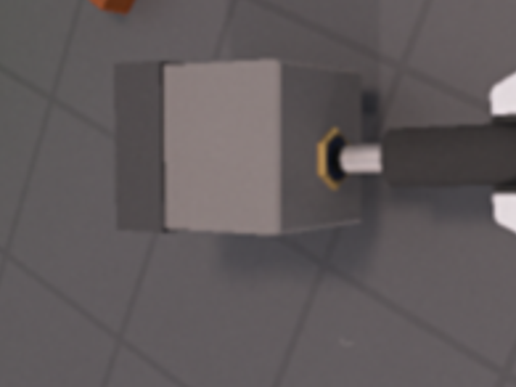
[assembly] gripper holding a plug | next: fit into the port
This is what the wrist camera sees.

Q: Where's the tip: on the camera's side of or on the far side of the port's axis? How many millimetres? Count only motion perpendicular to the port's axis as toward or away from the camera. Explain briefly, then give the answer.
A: Tip at [345, 159], port at [337, 158]
Gap along the axis ≈ 2.5 mm
Pushed straight in, it lands at [334, 159]
Its miss has a component of 2.9 px towards the camera
Scale that way ≈ 2.54 px/mm
Offset = 2.9 / 2.54 = 1.1 mm
Answer: camera's side, 1.1 mm
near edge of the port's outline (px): [330, 158]
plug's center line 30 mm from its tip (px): [483, 154]
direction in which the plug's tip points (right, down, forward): [-0.87, 0.01, 0.49]
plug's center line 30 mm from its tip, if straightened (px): [483, 160]
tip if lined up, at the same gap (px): [348, 158]
